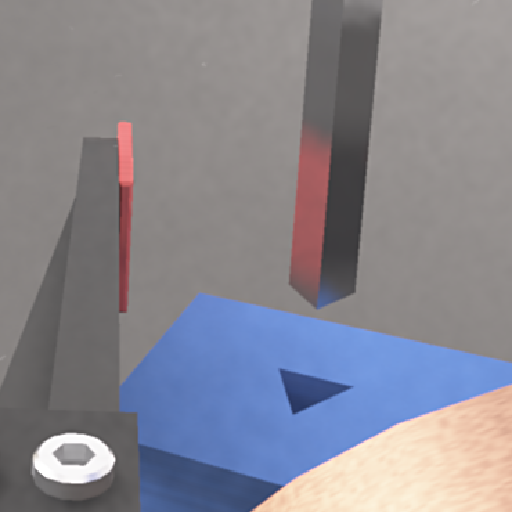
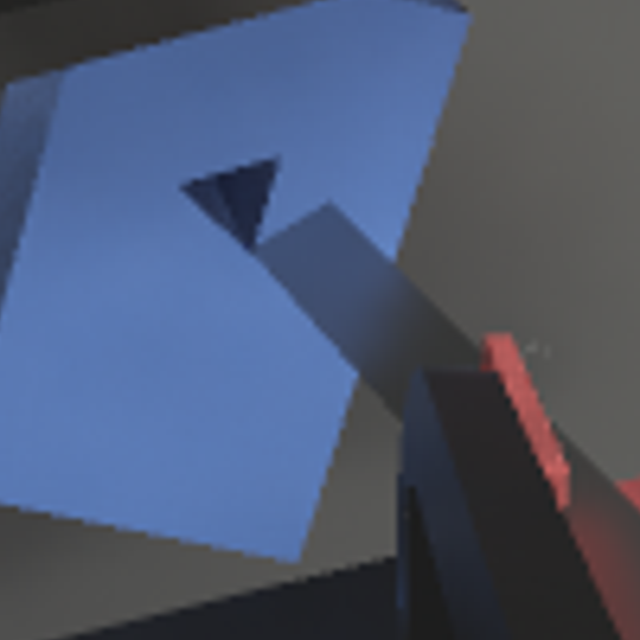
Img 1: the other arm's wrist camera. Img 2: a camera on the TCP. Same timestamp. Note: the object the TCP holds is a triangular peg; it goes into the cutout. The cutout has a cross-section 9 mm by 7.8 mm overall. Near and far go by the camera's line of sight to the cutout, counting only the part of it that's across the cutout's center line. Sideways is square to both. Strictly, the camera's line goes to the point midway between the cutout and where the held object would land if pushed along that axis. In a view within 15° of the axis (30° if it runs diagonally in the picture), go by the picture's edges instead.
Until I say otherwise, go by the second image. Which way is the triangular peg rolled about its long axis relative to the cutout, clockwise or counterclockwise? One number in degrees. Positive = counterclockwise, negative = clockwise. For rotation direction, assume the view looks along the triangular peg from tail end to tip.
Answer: 13
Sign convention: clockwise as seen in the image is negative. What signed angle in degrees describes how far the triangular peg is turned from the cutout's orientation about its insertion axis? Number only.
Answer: 13
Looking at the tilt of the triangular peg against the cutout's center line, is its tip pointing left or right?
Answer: Left
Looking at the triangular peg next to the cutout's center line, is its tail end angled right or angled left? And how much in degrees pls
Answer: Right, 7 degrees
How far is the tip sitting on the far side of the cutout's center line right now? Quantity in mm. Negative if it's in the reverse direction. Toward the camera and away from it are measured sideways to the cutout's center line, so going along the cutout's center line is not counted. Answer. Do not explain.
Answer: 2.4
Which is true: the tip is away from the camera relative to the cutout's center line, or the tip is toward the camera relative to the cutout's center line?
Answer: Away
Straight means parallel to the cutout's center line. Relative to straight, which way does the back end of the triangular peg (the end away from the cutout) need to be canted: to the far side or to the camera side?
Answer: Camera side
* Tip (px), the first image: [320, 295]
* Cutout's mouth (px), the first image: [308, 389]
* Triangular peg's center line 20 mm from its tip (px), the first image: [335, 120]
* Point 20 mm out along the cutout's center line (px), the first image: [313, 229]
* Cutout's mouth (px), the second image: [236, 199]
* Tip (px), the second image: [300, 246]
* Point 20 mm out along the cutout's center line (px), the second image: [278, 281]
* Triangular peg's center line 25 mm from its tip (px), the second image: [418, 373]
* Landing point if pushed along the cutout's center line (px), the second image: [278, 207]
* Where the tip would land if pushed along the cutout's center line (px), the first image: [317, 372]
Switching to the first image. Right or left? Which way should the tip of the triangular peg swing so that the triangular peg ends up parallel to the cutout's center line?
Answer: Right
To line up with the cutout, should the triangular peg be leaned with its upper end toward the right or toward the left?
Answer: Its upper end should be leaned toward the left.
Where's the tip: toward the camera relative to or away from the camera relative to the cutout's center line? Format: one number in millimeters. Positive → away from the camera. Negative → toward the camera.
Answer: 3.5
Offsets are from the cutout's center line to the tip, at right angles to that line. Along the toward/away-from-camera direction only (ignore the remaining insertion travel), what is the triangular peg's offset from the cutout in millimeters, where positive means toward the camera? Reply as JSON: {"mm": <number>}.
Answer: {"mm": -3.5}
